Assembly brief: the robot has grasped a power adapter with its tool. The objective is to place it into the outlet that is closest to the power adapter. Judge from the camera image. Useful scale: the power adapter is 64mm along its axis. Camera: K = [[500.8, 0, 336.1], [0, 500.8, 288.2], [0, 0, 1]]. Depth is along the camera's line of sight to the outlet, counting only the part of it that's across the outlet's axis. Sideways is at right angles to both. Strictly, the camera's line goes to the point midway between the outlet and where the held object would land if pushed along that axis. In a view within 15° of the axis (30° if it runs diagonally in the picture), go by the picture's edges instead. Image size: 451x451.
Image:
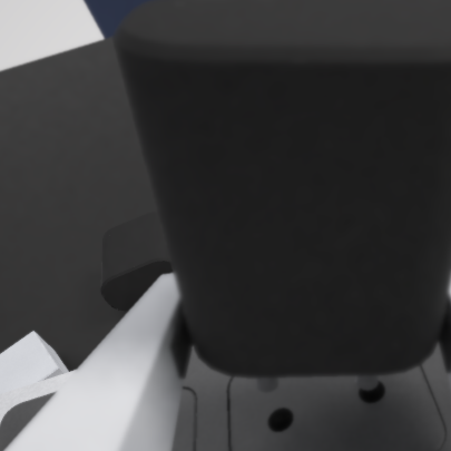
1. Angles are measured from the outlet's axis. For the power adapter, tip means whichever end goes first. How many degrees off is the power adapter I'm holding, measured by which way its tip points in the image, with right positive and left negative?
-15°
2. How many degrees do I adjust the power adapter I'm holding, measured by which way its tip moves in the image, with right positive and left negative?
15°
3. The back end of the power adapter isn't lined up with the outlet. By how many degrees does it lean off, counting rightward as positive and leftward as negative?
+15°
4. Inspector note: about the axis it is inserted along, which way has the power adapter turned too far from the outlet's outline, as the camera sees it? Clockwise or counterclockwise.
clockwise
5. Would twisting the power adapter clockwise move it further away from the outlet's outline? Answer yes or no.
Yes
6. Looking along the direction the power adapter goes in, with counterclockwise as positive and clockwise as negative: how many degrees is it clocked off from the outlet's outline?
-8°
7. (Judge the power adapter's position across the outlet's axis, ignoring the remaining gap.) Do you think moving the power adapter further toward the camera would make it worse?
No
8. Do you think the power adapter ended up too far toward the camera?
No
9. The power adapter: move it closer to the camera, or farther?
Closer
